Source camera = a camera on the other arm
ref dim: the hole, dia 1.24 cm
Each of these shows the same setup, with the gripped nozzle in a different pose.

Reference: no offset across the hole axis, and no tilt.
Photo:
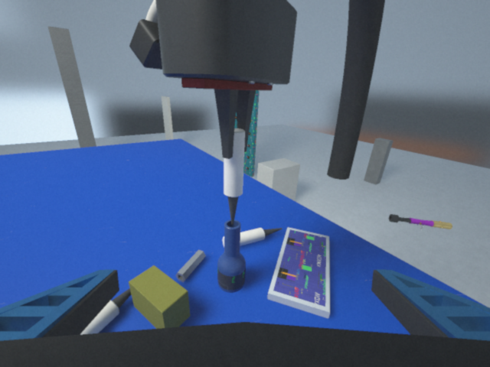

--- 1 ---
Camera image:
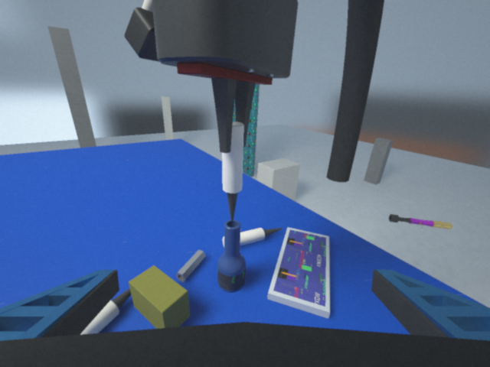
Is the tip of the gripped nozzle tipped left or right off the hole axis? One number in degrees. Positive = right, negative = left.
0.6

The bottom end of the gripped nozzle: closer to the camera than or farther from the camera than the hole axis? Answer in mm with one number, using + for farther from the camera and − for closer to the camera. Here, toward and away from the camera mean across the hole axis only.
-3

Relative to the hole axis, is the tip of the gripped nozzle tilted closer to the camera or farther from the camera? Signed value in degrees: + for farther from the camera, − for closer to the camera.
2.0
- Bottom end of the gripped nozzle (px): [232, 220]
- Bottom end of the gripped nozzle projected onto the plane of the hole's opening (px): [232, 225]
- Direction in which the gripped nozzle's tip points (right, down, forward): [-0.03, 0.90, 0.44]

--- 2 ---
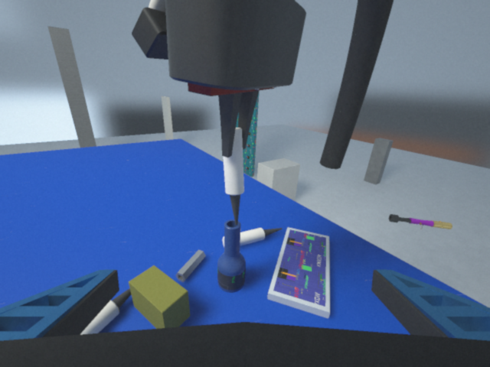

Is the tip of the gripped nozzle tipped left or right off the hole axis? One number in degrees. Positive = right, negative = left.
4.2

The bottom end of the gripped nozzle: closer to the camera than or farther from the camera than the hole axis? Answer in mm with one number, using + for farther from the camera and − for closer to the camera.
-3

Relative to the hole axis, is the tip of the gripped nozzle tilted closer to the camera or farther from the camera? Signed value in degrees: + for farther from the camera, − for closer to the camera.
-6.6
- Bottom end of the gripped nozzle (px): [236, 224]
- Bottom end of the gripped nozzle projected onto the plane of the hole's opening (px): [236, 225]
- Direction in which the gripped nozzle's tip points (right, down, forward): [0.04, 0.95, 0.30]

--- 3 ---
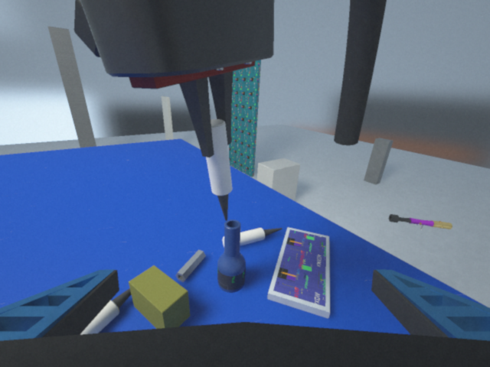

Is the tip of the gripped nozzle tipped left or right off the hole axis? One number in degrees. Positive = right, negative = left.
6.2

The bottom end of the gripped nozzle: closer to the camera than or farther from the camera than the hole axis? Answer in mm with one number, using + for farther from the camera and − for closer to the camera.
-9

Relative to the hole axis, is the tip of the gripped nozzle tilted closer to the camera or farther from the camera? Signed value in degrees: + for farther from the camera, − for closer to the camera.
8.6
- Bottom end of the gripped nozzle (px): [226, 220]
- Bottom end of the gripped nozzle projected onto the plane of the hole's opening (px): [226, 229]
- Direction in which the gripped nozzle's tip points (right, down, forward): [0.06, 0.84, 0.54]

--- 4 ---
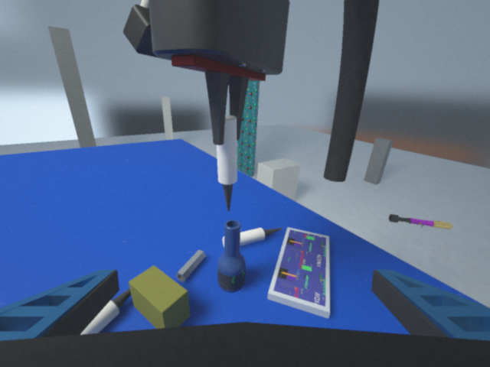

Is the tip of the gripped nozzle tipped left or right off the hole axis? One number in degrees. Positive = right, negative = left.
1.9

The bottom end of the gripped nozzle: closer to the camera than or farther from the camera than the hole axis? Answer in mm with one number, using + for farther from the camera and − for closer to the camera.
9

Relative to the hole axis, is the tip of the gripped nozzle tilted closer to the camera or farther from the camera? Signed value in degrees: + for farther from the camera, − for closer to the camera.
3.7
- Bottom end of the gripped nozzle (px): [228, 210]
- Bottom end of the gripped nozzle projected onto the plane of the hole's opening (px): [228, 219]
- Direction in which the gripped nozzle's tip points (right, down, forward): [-0.01, 0.88, 0.47]

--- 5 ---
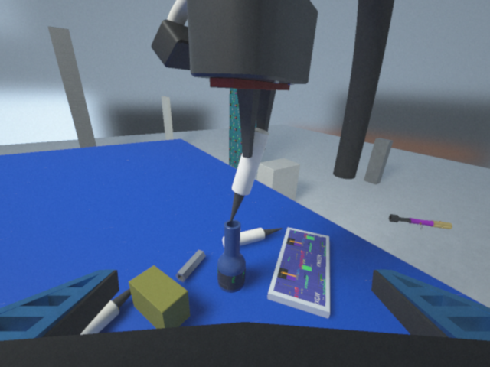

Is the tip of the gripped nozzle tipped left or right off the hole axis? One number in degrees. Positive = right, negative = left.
-14.2

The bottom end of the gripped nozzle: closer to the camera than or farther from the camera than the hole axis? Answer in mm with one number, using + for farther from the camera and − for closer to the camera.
1
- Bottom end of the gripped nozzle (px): [231, 220]
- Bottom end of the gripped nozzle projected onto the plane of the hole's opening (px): [231, 223]
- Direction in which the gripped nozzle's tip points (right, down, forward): [-0.28, 0.88, 0.39]

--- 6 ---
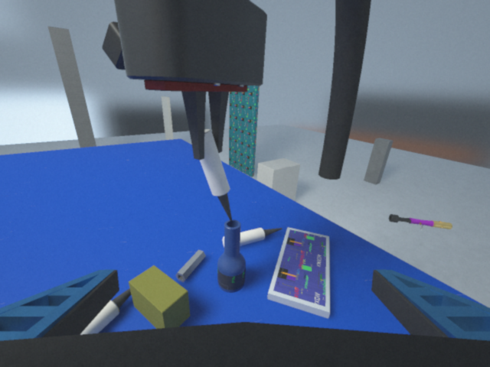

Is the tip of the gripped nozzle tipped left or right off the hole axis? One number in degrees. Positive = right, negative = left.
16.8

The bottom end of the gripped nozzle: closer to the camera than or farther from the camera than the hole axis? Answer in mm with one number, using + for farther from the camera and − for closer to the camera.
6

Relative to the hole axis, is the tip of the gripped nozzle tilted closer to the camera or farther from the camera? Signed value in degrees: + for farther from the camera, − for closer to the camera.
1.6
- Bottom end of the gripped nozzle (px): [231, 220]
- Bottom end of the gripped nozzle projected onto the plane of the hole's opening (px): [231, 220]
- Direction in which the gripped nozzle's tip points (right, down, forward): [0.25, 0.87, 0.43]
